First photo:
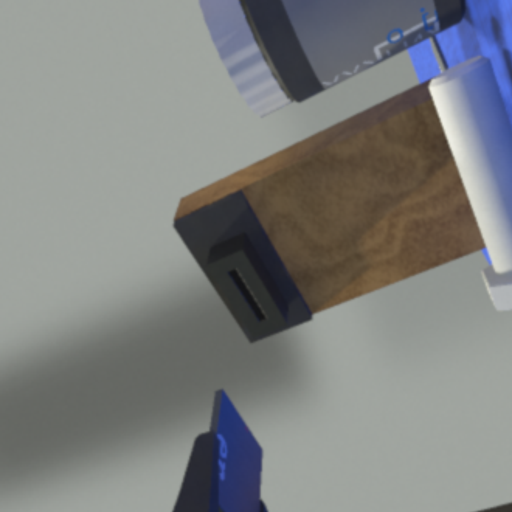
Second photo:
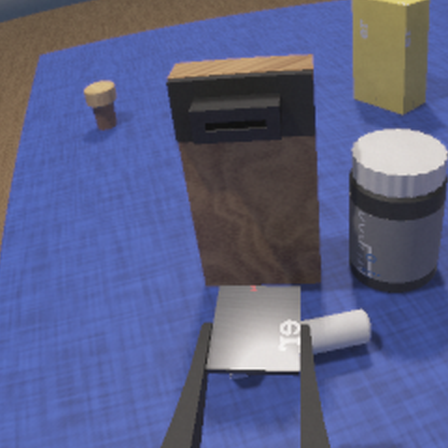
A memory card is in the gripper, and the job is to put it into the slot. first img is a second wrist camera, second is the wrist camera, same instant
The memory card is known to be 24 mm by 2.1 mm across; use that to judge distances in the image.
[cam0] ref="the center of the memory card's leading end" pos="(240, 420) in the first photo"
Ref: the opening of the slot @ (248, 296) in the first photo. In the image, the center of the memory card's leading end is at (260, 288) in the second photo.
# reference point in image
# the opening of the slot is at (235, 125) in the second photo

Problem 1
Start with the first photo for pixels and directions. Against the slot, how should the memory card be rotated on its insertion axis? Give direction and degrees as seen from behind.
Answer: Anticlockwise 3.1°

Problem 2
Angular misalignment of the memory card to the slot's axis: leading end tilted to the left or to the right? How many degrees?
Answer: left, 0.5 degrees

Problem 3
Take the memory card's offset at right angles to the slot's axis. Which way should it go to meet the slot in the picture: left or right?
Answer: Left

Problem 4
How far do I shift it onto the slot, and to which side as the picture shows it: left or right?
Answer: 2 mm to the left

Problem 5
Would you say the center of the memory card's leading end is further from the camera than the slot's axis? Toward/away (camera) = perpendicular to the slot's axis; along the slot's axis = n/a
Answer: no

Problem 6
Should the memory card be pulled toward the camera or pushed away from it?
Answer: pushed
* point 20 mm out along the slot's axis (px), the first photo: (244, 327)
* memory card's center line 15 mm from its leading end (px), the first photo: (235, 465)
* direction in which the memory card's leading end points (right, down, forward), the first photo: [0.03, -0.62, 0.79]
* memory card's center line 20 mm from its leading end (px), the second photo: (255, 338)
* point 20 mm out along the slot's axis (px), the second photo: (230, 148)
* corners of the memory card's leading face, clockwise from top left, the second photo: (219, 284), (300, 286), (300, 291), (220, 289)
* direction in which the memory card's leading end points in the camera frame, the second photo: [0.02, -0.58, 0.81]
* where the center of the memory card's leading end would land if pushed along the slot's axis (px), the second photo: (271, 149)
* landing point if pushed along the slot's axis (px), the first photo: (258, 254)
